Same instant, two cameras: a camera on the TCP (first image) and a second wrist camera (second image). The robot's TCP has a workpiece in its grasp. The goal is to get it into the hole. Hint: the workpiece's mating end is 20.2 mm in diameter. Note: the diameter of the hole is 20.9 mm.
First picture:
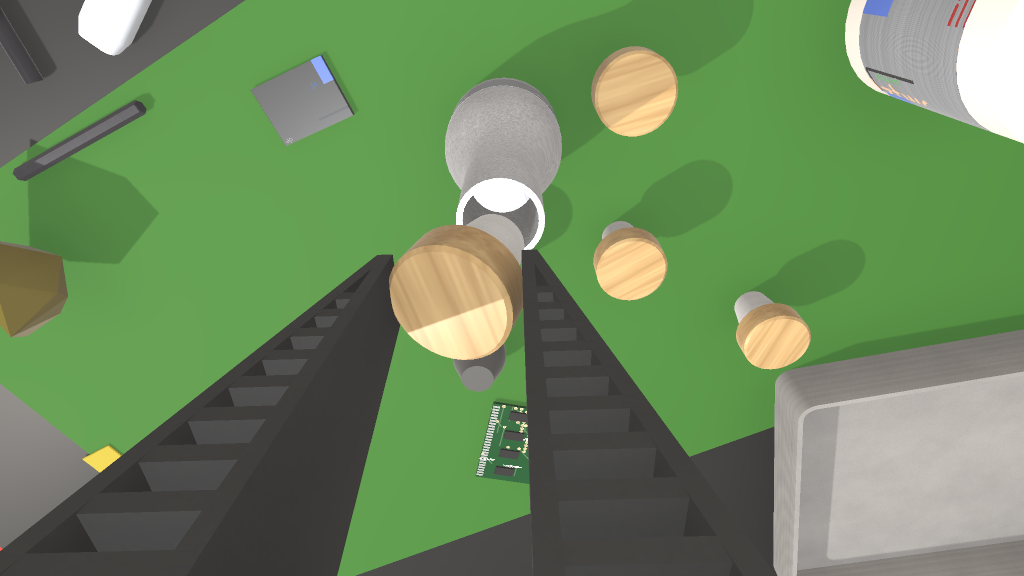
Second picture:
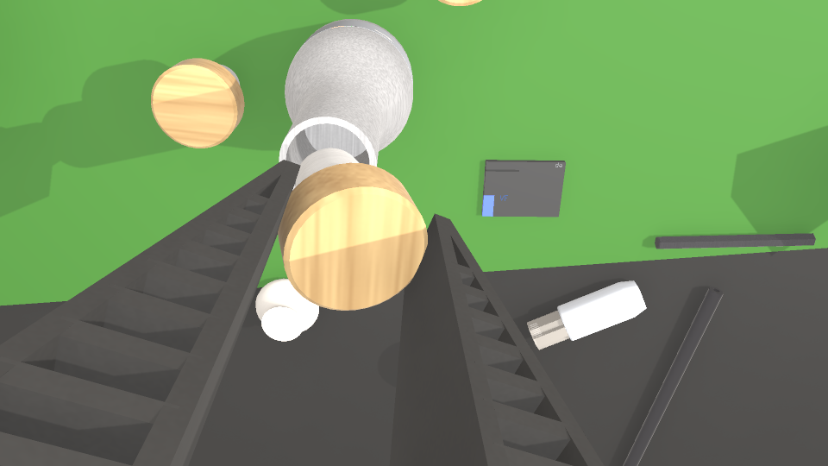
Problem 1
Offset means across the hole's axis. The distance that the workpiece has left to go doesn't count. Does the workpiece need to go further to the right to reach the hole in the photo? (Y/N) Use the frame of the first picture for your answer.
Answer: Y
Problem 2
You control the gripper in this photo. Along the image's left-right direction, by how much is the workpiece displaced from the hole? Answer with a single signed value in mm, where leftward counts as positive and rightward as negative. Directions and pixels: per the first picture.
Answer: +1.0 mm
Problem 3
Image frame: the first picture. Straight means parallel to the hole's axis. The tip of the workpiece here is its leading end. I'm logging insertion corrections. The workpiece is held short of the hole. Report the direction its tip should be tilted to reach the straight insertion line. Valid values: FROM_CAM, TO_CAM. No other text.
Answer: FROM_CAM
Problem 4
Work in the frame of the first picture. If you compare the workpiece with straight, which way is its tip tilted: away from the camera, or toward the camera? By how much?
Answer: Toward the camera, 2 degrees
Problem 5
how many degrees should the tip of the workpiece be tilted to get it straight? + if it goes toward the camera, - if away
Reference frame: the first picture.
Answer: -2°
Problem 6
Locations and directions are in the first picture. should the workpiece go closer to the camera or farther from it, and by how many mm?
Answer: closer to the camera, 1.1 mm
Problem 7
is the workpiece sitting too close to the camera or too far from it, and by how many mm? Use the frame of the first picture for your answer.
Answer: too far from the camera, 1.1 mm
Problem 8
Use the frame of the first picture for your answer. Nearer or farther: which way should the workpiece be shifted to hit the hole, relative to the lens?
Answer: Nearer
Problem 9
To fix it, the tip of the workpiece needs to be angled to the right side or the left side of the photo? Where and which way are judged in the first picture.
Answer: It needs to be angled to the left side.
